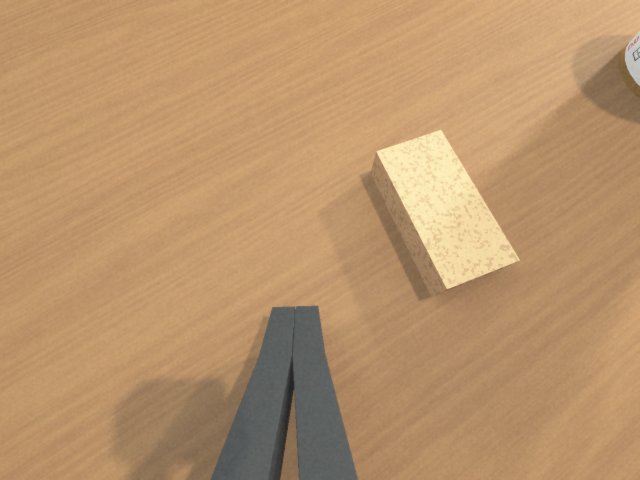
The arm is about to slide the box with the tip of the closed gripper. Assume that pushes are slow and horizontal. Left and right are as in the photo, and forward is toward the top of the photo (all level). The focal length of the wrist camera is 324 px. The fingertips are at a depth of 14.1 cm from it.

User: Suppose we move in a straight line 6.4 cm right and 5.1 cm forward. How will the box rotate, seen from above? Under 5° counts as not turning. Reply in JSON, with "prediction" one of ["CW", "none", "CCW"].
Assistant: {"prediction": "none"}

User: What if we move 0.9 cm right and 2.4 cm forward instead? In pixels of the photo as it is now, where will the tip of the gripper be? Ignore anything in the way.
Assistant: (316, 268)
